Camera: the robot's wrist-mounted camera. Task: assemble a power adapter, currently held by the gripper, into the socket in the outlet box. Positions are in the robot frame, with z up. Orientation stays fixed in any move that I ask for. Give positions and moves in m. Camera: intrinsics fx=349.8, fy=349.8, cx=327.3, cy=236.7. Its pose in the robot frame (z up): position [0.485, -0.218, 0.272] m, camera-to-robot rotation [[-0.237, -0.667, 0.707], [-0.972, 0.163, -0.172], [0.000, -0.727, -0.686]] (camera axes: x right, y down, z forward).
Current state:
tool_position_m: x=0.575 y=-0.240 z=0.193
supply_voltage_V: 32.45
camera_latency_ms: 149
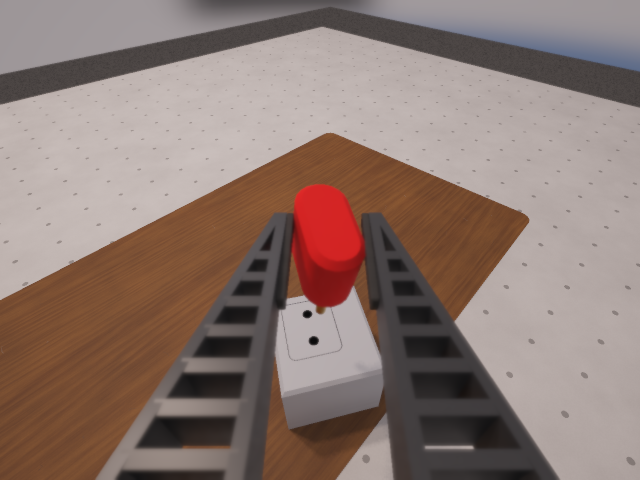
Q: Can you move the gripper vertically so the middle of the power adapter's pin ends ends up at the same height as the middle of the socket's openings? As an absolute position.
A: x=0.575 y=-0.240 z=0.128
